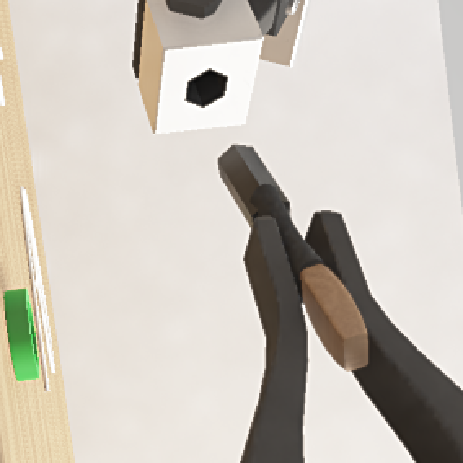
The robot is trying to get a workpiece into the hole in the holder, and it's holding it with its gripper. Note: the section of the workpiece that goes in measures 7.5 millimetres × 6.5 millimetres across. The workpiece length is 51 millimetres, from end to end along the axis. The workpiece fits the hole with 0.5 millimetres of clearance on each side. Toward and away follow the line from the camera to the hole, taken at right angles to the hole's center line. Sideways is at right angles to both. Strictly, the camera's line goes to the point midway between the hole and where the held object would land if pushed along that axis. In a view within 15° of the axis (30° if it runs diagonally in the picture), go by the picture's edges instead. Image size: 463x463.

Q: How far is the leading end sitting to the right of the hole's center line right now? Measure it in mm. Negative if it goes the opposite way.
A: 0.3
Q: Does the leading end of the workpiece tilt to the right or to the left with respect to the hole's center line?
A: left
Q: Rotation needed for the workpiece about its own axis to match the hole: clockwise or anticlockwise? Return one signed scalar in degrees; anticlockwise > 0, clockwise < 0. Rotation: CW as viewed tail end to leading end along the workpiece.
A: -14
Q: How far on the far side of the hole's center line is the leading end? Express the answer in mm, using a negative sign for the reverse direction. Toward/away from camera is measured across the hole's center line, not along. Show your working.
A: Leading end at [235, 160], hole at [206, 88]
Gap along the axis ≈ 18.5 mm
Pushed straight in, it lands at [210, 94]
Its miss has a component of 7.2 px further from the camera
Scale that way ≈ 4.09 px/mm
Offset = 7.2 / 4.09 = 1.8 mm
=> 1.8
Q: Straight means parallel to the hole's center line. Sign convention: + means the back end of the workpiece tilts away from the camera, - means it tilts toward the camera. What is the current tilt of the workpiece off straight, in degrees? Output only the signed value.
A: -7
